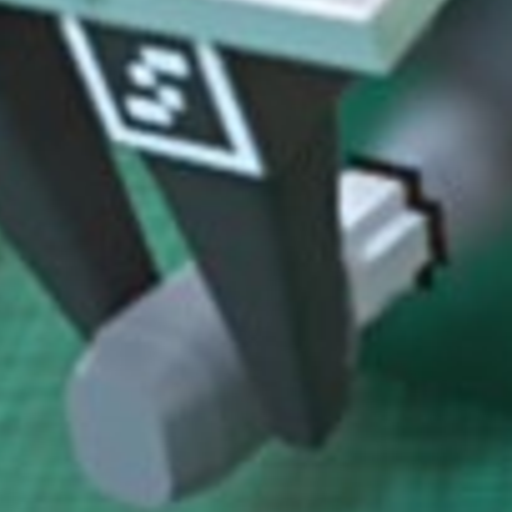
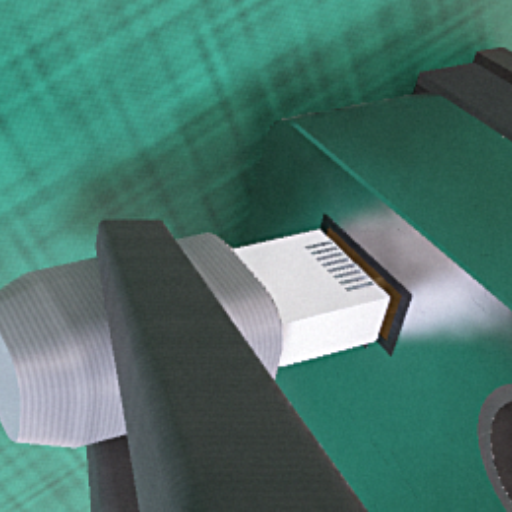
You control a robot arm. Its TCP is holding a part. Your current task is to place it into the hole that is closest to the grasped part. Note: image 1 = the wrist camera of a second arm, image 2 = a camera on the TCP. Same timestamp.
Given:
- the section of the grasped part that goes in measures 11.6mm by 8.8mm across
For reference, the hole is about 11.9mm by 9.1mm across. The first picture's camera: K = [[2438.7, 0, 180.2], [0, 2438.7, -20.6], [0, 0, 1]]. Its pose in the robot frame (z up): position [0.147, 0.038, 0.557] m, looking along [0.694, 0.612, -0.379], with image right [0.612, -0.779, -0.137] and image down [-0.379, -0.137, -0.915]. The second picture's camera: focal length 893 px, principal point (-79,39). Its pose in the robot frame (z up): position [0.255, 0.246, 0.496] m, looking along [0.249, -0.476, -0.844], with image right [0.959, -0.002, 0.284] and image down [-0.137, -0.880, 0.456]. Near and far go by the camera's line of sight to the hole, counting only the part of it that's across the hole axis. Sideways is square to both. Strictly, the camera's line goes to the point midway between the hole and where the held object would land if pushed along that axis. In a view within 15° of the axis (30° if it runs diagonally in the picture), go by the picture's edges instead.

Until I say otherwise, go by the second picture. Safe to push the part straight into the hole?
Yes. It's lined up and straight, so guide it straight in.
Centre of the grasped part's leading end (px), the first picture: (382,226)
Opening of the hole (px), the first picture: (389,221)
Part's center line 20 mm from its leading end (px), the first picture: (269,318)
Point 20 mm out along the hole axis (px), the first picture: (276,312)
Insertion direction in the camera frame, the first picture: [0.61, -0.38, 0.69]
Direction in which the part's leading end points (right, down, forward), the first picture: [0.61, -0.38, 0.70]
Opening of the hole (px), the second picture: (356,281)
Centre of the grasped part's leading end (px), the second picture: (348,282)
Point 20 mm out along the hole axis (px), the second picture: (205,318)
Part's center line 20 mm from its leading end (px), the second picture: (196,320)
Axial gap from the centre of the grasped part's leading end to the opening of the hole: 1.1 mm
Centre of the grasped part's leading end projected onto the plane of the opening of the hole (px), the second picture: (356,280)
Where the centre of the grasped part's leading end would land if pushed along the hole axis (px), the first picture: (388,221)
